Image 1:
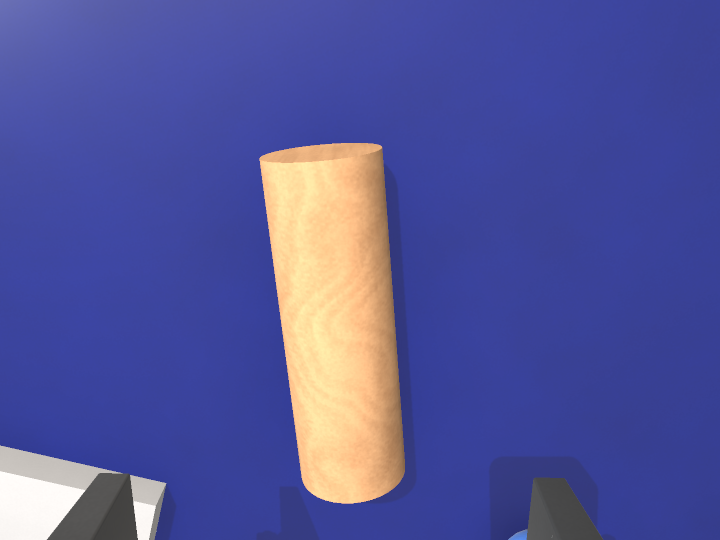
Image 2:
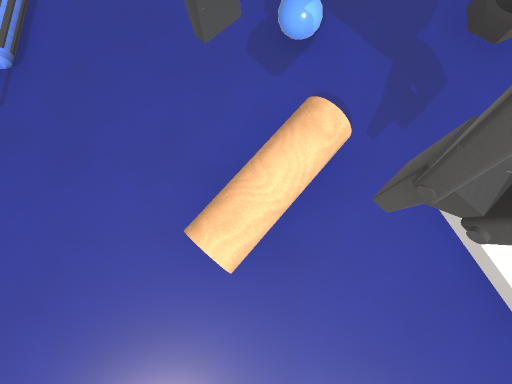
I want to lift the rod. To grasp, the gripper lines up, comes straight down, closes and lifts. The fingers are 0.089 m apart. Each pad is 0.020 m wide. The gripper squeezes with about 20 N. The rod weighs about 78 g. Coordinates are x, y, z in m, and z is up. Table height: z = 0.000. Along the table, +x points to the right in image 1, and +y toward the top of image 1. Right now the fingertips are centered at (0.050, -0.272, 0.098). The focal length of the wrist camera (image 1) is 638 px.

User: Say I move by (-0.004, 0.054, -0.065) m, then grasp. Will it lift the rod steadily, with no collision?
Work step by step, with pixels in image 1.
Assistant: Open fingertips: (176, 212) and (477, 215)
Their height above the table: 0.033 m
Way in: clear.
The fingers overlap it by 0.005 m from their tips.
They meet a corner or a slope.
That's too steep for friction to hold.
Answer: No.
